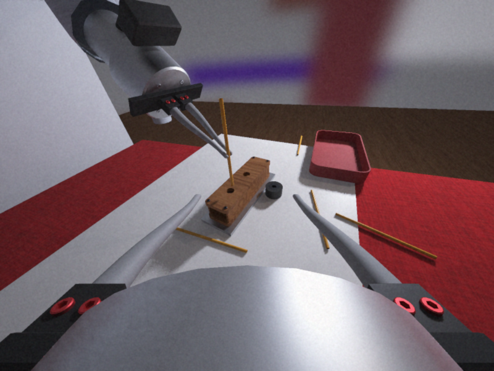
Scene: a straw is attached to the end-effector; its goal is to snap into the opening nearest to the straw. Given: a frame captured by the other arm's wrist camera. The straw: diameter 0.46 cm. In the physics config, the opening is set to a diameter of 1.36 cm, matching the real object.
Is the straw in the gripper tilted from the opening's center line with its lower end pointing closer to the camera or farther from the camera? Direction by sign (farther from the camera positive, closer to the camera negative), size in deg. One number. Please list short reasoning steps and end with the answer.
If it were straight, the straw would be seen about 51° from end-on
It's seen about 51° from end-on
Its top leans 51 - 51 = 0°
=> 0
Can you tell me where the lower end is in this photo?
(232, 185)
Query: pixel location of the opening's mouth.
(230, 190)
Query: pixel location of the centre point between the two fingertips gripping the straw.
(229, 156)
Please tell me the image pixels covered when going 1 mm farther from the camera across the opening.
0.4
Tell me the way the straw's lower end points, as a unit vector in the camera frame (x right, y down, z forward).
[0.05, 0.77, 0.63]
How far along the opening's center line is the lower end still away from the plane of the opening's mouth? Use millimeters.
13.9 mm
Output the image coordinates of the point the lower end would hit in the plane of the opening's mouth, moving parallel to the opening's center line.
(233, 191)
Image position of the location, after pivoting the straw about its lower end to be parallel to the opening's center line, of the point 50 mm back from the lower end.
(228, 157)
